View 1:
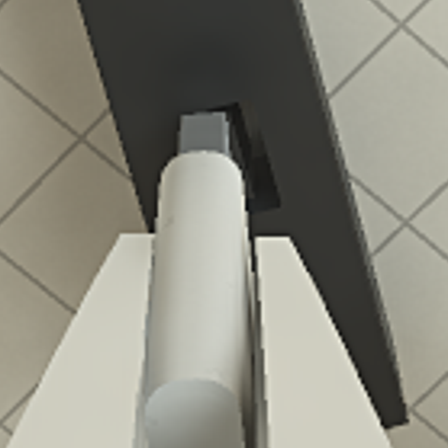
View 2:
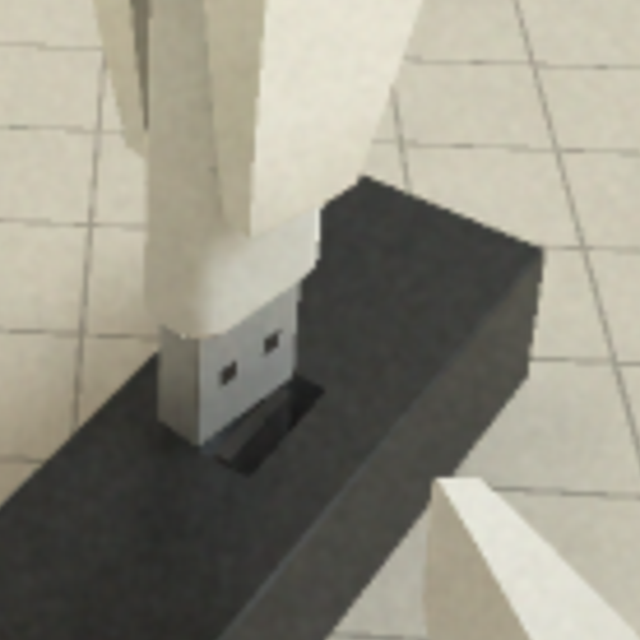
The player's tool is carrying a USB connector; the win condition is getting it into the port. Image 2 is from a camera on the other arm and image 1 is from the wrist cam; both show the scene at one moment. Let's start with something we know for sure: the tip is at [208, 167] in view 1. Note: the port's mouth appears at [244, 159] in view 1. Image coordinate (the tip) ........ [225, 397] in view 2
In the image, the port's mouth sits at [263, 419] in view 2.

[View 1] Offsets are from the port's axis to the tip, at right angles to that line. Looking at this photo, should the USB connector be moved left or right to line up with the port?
It should be moved right.
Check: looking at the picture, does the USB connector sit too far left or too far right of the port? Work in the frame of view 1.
Too far left
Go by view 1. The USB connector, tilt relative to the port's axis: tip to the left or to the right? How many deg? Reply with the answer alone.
0 deg
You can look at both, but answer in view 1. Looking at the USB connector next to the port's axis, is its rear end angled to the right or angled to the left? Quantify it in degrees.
0 deg
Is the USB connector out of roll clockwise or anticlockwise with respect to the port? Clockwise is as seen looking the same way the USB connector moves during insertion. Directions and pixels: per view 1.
clockwise
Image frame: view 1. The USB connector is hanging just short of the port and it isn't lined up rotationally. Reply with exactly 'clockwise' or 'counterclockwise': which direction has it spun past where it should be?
clockwise
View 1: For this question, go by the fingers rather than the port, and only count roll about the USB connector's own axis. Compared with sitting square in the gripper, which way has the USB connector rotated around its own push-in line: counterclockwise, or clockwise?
It has rotated counterclockwise, by 7 degrees.
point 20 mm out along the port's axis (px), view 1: [247, 266]
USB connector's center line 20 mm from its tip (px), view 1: [205, 275]
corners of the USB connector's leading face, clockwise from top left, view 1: [180, 114], [225, 110], [236, 219], [192, 223]
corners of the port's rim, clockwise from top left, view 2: [277, 365], [327, 389], [248, 478], [197, 451]
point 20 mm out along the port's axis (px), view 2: [275, 223]
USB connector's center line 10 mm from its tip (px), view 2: [230, 302]
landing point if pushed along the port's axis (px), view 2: [225, 399]
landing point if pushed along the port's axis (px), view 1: [208, 166]
